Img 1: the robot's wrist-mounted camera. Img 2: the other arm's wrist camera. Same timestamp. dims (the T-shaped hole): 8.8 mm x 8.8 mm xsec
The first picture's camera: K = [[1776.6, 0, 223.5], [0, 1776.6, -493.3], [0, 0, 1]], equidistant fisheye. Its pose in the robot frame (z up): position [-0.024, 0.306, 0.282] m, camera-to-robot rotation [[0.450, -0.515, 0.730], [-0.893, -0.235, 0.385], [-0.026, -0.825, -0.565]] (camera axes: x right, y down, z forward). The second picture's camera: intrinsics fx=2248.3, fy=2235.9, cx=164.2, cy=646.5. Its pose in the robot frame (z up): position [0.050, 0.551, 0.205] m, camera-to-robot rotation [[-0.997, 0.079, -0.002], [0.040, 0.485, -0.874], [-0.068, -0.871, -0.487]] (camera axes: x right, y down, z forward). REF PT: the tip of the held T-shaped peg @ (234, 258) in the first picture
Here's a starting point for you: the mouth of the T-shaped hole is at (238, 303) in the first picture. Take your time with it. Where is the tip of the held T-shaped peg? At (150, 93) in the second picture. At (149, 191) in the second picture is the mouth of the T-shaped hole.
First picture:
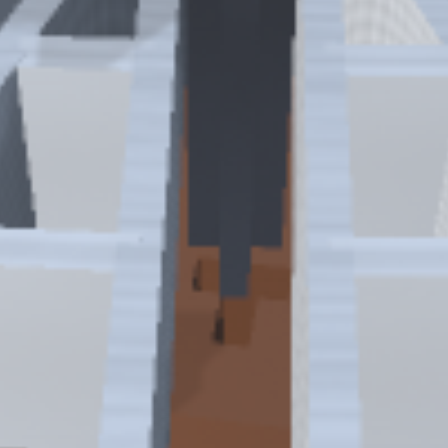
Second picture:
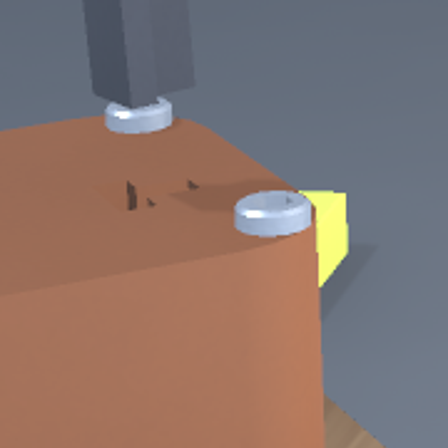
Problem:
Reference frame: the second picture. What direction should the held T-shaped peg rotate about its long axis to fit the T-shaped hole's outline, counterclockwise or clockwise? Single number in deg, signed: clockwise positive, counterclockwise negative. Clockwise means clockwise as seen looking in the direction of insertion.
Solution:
8

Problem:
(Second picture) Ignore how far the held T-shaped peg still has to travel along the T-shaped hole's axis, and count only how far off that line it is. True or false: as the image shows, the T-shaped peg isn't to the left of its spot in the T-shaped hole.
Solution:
True

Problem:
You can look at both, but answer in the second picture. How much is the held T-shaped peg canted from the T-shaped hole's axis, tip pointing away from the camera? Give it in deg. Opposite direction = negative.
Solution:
-1

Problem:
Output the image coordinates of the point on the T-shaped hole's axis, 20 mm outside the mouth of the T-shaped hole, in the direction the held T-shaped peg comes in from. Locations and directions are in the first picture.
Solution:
(233, 182)

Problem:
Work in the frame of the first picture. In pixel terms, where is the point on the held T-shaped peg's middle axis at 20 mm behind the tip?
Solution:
(238, 123)

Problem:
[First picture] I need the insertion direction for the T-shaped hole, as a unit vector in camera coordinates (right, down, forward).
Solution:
[0.03, 0.82, 0.57]

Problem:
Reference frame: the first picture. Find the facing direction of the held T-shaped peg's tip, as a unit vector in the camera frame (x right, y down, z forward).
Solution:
[-0.01, 0.83, 0.56]

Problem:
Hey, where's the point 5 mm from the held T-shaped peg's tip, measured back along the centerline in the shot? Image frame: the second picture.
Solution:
(145, 38)

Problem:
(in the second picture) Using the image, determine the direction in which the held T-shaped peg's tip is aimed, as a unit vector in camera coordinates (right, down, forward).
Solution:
[0.10, 0.88, 0.46]

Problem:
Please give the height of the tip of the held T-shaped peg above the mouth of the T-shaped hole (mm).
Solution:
9.2

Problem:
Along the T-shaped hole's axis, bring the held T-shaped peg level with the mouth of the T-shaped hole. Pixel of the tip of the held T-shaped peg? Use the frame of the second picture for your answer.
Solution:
(157, 189)

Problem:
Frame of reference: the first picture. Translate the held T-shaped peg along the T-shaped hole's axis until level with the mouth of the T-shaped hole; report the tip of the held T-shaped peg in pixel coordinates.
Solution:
(237, 310)
